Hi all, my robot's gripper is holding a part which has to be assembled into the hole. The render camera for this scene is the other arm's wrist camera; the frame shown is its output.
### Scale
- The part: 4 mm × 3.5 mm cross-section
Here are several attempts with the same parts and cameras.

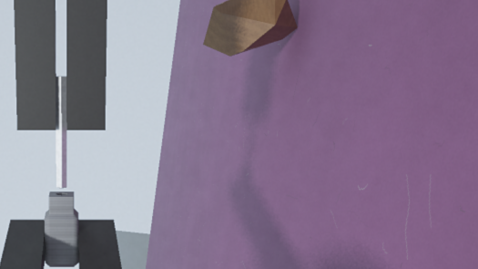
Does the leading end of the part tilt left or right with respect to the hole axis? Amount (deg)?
0 degrees
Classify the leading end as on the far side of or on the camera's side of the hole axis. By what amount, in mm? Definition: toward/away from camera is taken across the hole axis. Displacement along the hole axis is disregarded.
0.0 mm
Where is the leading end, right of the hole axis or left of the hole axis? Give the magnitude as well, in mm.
0.0 mm
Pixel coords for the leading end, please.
(61, 187)
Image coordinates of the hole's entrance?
(61, 194)
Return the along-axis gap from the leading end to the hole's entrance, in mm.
2.3 mm

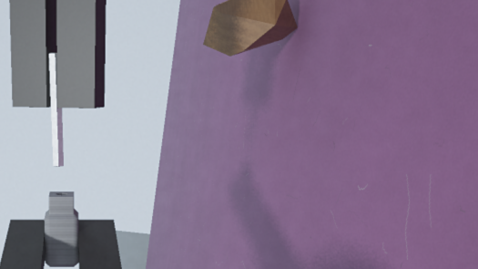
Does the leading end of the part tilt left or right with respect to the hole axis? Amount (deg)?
right, 2 degrees
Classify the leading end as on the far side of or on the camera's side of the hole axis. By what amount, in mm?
far side, 1.3 mm
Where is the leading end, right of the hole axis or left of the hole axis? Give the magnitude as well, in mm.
left, 1.0 mm
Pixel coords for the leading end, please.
(58, 165)
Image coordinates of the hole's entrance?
(61, 194)
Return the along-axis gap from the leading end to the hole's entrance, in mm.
9.2 mm

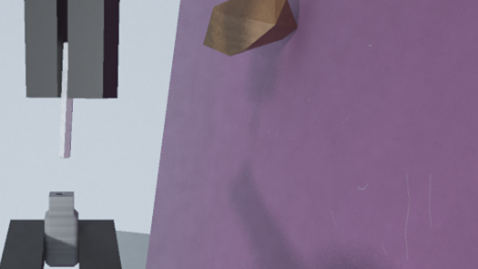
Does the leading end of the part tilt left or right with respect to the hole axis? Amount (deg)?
left, 3 degrees
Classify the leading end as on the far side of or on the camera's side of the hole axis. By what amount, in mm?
far side, 0.3 mm
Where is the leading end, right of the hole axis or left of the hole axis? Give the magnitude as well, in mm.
right, 1.0 mm
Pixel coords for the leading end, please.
(64, 157)
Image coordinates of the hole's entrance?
(61, 194)
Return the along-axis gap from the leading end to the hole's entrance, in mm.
12.2 mm

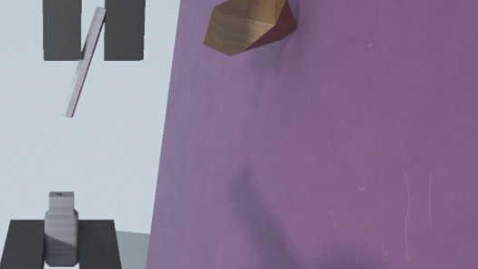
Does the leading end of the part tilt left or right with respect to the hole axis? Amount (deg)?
left, 18 degrees
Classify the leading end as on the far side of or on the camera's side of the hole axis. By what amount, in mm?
far side, 7.6 mm
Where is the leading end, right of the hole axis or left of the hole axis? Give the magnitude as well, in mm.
right, 1.9 mm
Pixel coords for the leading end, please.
(67, 116)
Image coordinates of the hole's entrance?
(61, 194)
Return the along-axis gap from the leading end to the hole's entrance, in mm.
24.8 mm

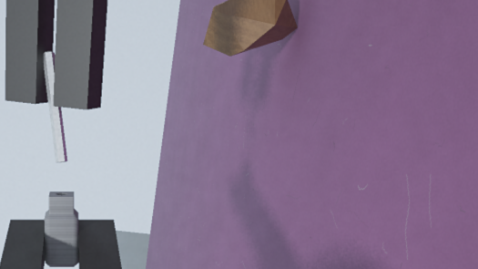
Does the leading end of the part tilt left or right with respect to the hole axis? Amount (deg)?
right, 7 degrees
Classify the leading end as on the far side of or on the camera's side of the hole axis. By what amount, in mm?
far side, 1.3 mm
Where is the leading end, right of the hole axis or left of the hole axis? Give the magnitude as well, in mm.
right, 0.1 mm
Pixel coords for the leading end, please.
(61, 162)
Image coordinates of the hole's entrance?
(61, 194)
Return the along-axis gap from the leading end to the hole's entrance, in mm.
10.4 mm

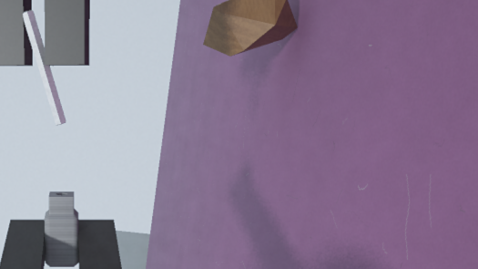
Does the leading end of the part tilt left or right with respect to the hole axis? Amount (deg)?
right, 17 degrees
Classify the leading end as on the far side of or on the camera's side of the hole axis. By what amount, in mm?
far side, 2.8 mm
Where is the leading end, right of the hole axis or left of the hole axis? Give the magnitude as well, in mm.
0.0 mm
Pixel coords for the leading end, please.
(61, 123)
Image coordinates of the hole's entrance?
(61, 194)
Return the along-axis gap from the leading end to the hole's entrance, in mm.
22.8 mm
